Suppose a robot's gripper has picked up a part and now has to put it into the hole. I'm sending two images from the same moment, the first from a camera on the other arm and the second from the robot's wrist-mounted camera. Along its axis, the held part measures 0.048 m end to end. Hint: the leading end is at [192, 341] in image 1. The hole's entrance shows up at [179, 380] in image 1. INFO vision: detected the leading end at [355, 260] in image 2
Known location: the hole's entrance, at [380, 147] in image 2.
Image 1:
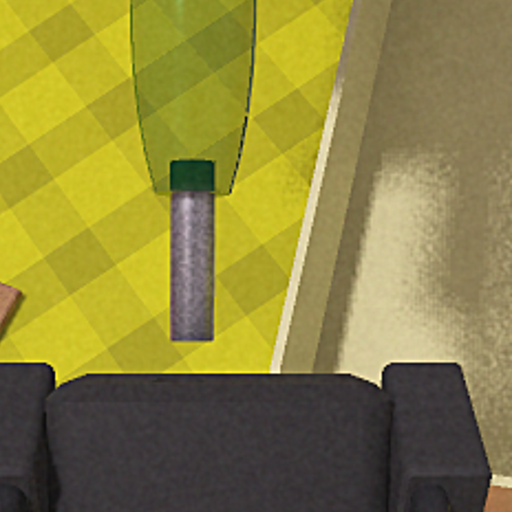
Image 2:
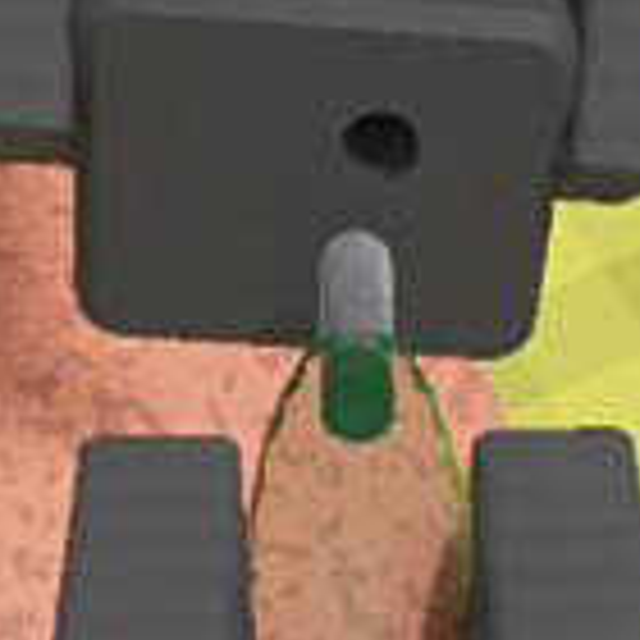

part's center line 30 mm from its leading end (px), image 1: [193, 25]
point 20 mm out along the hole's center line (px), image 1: [177, 163]
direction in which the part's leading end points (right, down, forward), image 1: [-0.01, 0.98, 0.18]
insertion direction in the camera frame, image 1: [0.00, 0.99, 0.16]
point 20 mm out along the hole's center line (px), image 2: [387, 318]
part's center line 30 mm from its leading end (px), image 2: [359, 542]
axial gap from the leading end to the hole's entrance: 3.6 mm
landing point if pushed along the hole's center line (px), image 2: [354, 232]
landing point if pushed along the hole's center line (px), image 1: [192, 377]
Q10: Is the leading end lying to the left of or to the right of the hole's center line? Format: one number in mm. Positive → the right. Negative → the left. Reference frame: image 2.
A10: -1.8
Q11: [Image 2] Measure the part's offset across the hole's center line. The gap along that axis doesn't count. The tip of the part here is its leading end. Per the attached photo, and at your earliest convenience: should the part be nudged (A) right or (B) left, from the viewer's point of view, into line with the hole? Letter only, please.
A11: A
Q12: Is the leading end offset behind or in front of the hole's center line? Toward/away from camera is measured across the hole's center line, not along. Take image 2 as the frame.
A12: behind
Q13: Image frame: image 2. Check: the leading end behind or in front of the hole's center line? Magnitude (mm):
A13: behind, 5.9 mm
